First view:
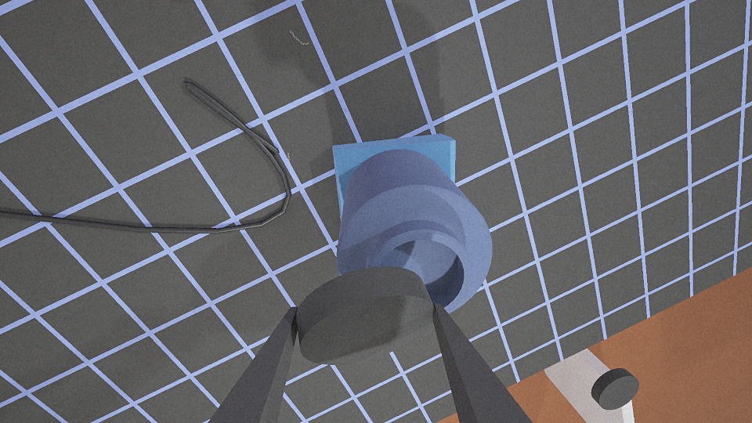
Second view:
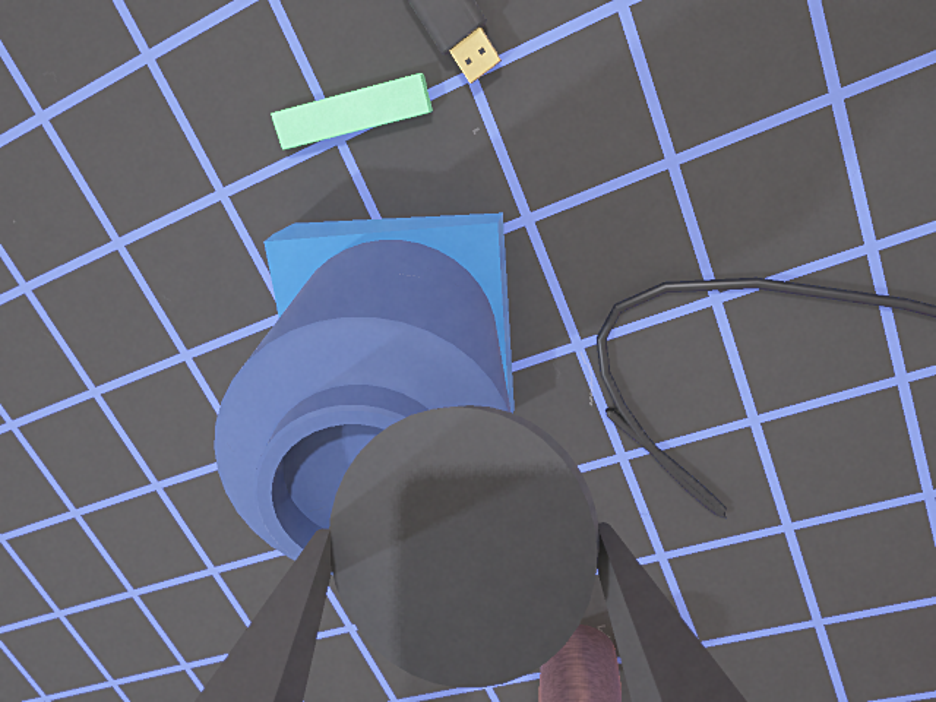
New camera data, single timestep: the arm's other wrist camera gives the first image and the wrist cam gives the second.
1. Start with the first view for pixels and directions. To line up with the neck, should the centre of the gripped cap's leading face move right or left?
right

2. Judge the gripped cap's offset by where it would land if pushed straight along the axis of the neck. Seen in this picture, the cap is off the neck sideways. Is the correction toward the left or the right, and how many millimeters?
Toward the right, 24.8 mm

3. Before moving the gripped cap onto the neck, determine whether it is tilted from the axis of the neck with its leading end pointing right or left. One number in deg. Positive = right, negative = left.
-10.4

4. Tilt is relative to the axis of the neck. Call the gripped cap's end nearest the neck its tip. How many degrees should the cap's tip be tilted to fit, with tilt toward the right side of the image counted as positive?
10.4°

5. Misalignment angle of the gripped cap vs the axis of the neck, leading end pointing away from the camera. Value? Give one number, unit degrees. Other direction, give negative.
-26.7

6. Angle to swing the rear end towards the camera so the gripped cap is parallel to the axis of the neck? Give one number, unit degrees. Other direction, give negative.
+26.7
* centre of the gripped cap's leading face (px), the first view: [362, 305]
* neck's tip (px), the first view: [420, 279]
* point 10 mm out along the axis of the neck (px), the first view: [424, 293]
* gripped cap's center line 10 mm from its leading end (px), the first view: [368, 329]
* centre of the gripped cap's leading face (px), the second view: [470, 531]
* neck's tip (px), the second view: [357, 499]
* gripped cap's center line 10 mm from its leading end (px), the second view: [458, 543]
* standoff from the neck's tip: 14.7 mm
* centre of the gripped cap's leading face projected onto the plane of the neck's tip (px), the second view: [469, 489]
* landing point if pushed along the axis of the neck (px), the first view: [361, 284]
